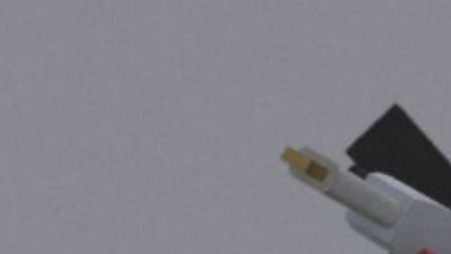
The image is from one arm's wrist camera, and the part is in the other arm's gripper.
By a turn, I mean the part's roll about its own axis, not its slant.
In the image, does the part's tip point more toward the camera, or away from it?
Toward

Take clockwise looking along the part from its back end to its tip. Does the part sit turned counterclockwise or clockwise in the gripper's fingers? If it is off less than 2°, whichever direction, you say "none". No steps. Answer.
Clockwise

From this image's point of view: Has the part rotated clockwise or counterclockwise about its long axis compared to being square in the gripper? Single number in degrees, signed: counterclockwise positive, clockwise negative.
+18

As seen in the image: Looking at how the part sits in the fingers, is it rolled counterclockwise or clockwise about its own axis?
Counterclockwise
